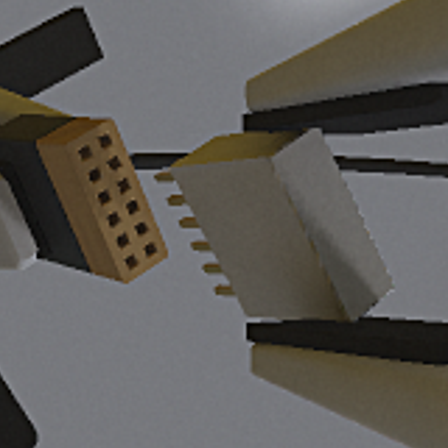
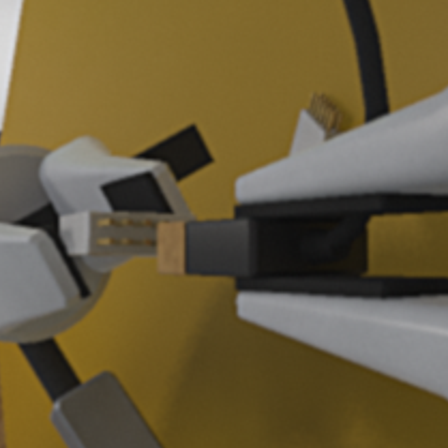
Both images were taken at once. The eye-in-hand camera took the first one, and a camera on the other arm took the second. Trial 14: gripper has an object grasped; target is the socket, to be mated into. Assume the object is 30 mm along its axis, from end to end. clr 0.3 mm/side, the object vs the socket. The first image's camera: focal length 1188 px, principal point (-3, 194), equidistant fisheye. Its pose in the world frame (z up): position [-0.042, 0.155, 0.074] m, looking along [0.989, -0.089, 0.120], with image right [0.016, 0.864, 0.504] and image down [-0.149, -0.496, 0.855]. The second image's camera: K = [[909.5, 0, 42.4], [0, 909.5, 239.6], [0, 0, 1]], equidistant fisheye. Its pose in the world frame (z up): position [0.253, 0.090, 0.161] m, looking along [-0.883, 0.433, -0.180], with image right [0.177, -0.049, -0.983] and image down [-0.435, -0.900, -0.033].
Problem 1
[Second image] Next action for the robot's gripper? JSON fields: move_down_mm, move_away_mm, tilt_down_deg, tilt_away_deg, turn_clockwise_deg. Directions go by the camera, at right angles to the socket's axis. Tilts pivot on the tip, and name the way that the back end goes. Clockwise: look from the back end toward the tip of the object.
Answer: {"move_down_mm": 3.0, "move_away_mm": 4.0, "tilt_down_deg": -1, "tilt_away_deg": -8, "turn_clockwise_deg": 2}
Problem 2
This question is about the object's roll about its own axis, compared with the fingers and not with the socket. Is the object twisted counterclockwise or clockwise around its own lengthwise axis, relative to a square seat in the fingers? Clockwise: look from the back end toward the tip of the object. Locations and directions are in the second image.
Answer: counterclockwise
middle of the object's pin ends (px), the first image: (198, 227)
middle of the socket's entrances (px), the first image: (119, 202)
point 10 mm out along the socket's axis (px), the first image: (158, 209)
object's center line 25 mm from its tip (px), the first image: (309, 225)
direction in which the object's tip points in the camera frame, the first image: [-0.36, 0.03, 0.93]
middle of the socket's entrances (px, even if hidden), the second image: (214, 248)
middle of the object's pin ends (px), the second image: (157, 232)
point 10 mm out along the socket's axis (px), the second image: (185, 248)
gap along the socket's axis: 13.2 mm
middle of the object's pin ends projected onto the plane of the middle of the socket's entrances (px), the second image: (194, 231)
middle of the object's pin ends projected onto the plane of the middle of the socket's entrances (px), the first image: (144, 217)
